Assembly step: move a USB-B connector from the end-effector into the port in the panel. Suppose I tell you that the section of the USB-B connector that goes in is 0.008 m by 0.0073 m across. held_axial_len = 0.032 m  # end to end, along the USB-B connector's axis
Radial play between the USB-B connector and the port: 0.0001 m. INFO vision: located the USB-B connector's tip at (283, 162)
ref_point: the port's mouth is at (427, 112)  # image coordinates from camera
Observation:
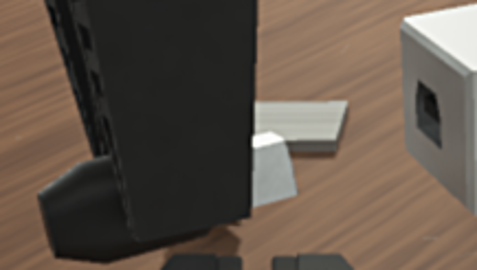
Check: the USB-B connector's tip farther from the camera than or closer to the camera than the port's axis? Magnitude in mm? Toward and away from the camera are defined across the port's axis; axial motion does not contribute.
Farther, 1.8 mm
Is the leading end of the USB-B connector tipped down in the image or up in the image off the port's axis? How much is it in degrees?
Up, 3°
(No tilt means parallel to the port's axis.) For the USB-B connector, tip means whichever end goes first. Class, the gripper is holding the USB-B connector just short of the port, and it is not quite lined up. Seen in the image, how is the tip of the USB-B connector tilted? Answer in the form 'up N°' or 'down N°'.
up 3°
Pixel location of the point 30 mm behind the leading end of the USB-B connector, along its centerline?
(61, 222)
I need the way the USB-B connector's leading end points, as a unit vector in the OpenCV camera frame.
[0.94, -0.25, 0.24]
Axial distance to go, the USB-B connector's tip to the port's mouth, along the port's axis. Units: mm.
20.3 mm
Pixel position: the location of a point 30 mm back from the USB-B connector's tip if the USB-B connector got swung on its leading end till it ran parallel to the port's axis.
(58, 210)
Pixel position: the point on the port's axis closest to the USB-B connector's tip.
(283, 143)
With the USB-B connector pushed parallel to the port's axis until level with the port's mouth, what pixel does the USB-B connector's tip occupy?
(427, 131)
